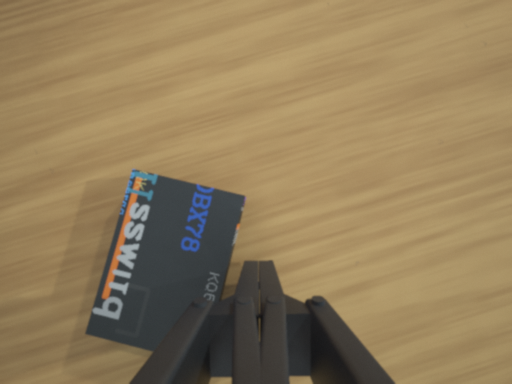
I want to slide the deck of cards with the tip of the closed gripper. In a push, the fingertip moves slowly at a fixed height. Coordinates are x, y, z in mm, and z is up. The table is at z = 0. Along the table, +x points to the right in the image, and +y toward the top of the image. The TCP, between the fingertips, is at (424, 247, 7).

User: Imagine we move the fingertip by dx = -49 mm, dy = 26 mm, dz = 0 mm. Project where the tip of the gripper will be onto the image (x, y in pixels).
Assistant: (169, 231)

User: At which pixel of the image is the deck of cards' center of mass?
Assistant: (172, 260)

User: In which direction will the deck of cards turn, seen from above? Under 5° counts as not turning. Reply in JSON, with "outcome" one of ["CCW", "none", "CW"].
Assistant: {"outcome": "CCW"}
